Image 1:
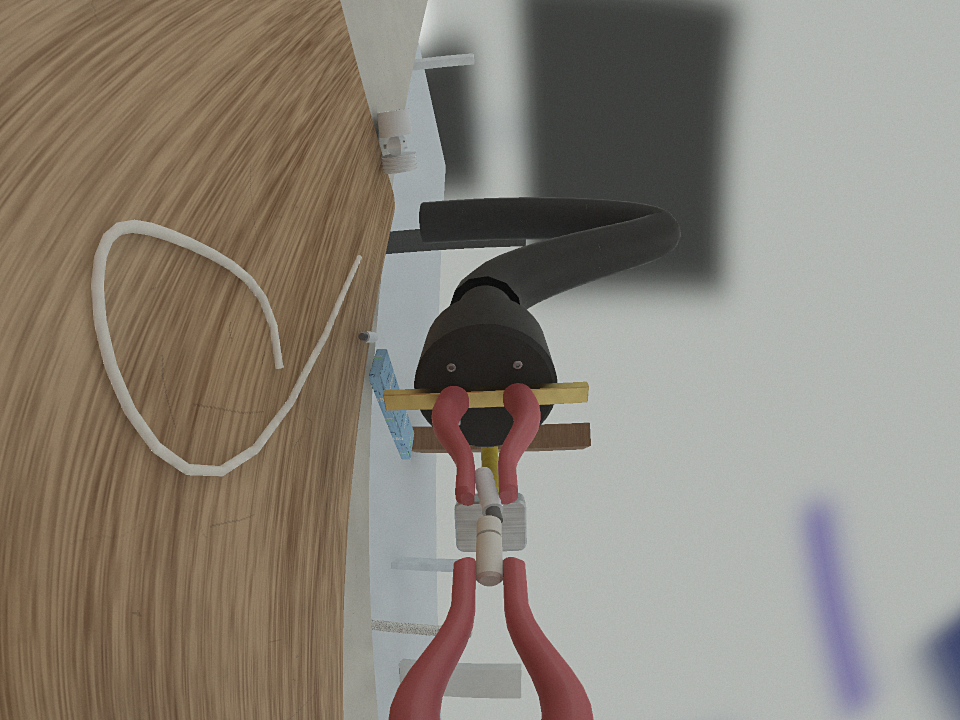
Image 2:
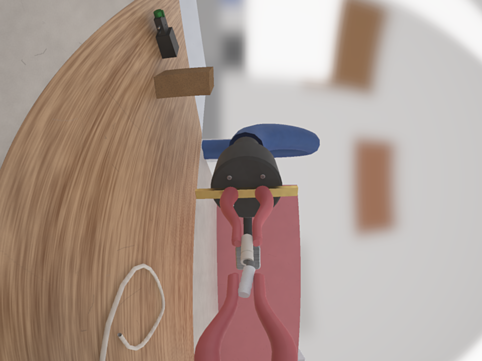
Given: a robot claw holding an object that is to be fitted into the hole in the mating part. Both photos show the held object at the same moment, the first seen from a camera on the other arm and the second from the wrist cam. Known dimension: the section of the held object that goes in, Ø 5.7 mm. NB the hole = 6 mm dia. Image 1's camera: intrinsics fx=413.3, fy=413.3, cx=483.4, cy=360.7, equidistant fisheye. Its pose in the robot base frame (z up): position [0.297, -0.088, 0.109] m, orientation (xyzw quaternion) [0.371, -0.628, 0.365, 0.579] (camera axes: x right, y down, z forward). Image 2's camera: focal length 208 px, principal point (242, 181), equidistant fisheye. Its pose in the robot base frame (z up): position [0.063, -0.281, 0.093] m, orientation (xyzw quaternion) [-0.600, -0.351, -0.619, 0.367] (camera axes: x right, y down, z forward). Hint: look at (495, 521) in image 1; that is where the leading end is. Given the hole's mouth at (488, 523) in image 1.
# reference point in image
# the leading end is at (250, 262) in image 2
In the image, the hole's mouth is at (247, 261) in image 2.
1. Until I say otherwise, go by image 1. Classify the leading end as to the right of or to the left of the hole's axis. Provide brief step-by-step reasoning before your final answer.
Leading end at (495, 521), hole at (488, 523)
Gap along the axis ≈ 0.7 mm
Pushed straight in, it lands at (495, 523)
Its miss has a component of 7.0 px right
Scale that way ≈ 2.74 px/mm
Offset = 7.0 / 2.74 = 2.6 mm
Answer: Right
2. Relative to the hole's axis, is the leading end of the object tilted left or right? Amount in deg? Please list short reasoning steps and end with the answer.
Leading end at (495, 521)
20 mm back along its center line: (485, 484)
If it were straight, that would be at (494, 484)
The difference has a component of 9.3 px left
At about 2.49 px/mm, that's 9.3 / 2.49 = 3.7 mm
Its back end leans asin(3.7 / 20) = 11° that way, so its leading end points right
Answer: Right, 11°
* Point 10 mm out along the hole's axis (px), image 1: (488, 503)
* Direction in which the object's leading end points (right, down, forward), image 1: [0.19, 0.46, -0.87]
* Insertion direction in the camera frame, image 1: [0.00, 0.46, -0.89]
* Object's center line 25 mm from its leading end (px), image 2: (243, 292)
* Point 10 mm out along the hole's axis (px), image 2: (247, 273)
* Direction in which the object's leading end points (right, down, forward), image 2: [0.20, -0.49, 0.85]
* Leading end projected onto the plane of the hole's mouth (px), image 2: (250, 262)
